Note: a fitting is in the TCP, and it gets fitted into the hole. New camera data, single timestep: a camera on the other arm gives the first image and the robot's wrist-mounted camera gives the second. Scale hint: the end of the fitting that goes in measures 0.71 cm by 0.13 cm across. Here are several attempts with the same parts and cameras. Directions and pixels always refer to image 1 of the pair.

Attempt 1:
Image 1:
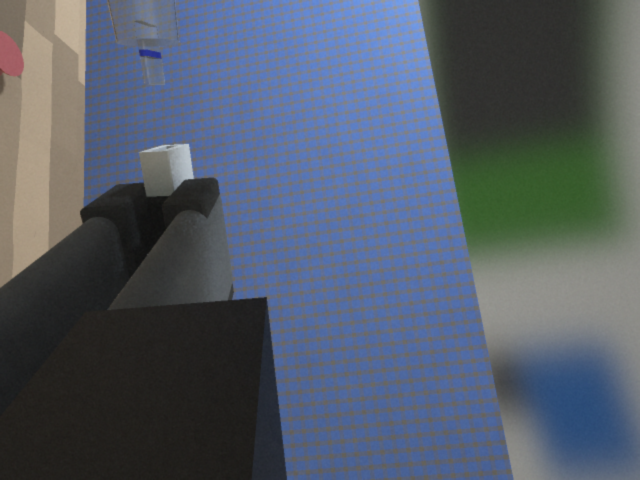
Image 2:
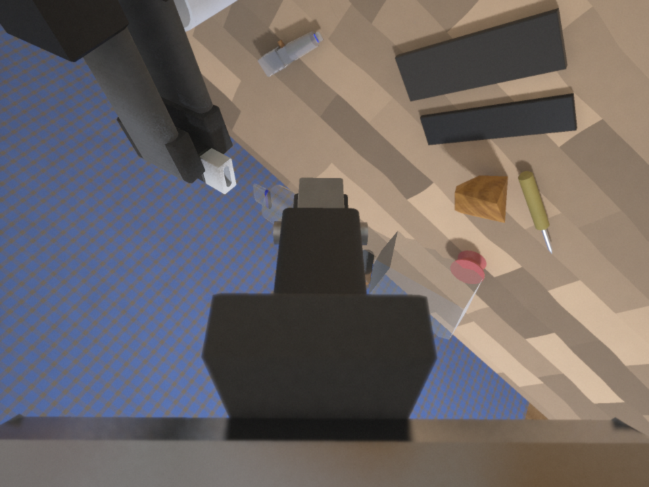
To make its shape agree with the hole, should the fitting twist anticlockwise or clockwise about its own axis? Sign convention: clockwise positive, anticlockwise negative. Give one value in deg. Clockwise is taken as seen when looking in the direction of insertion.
0

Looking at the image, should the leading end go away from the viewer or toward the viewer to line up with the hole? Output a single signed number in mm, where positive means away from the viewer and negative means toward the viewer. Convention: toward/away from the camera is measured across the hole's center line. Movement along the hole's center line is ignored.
0.0

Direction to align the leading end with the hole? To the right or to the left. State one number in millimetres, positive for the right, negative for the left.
0.0

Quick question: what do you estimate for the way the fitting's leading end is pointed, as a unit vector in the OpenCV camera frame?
[0.06, 0.95, 0.30]

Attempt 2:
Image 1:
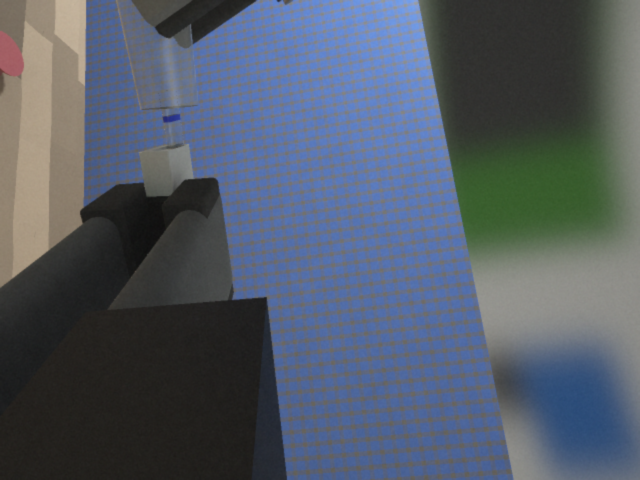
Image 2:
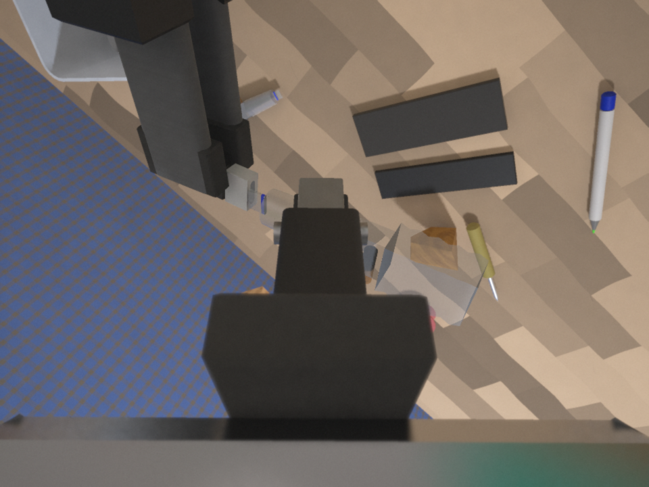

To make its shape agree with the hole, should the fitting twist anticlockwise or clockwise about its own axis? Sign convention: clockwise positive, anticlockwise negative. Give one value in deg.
4

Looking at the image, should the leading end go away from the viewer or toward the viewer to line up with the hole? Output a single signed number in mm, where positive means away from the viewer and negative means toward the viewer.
-0.3

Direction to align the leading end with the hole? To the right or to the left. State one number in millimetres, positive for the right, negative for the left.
-2.0

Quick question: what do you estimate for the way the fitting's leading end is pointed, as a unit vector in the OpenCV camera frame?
[0.06, 0.94, 0.33]
